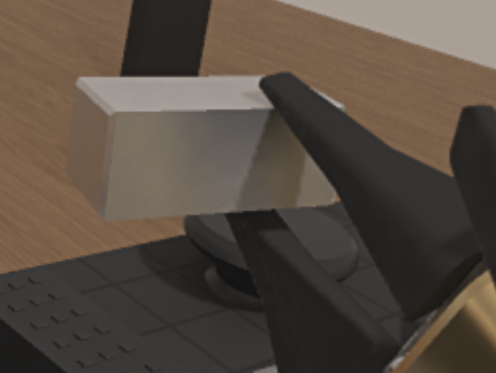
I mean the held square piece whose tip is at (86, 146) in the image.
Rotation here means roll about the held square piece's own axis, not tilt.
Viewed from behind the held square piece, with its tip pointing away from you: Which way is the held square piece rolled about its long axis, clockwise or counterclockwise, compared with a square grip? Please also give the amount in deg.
Clockwise, 30.7°

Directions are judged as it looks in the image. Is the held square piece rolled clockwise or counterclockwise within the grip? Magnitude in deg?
Counterclockwise, 30.7°
